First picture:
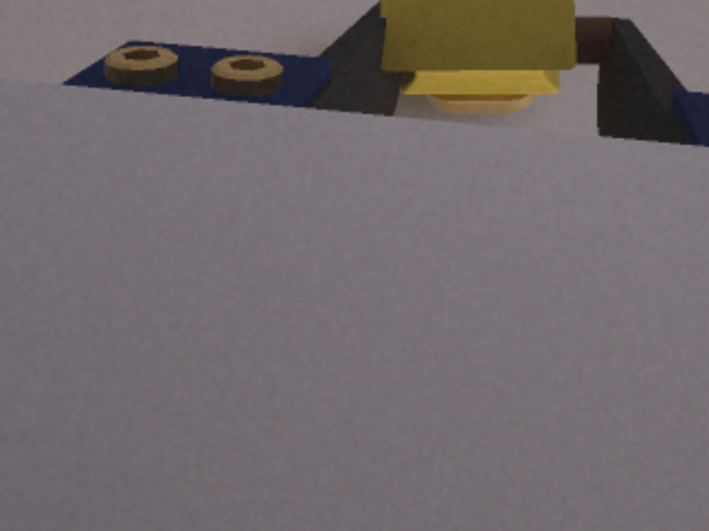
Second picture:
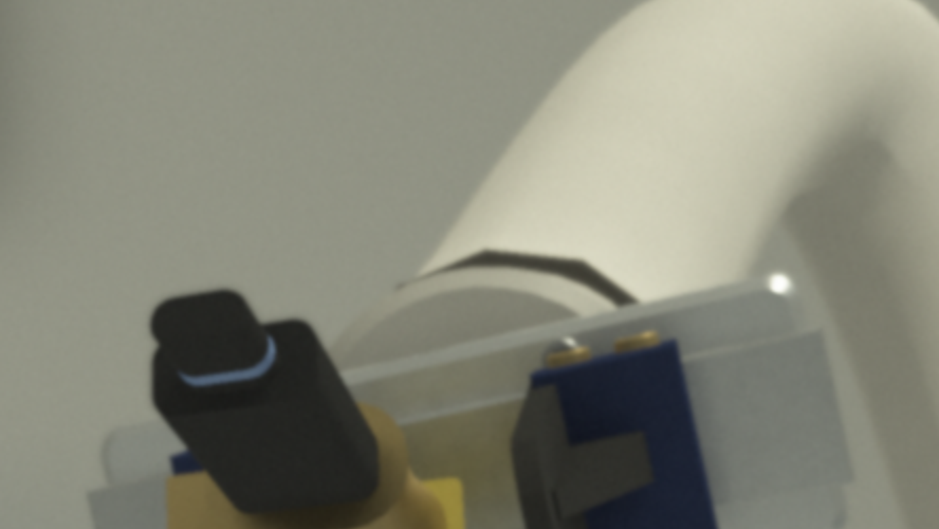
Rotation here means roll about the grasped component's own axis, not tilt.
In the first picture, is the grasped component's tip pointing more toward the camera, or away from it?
Away
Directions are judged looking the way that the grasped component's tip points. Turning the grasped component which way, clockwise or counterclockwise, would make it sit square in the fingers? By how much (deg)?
6° clockwise
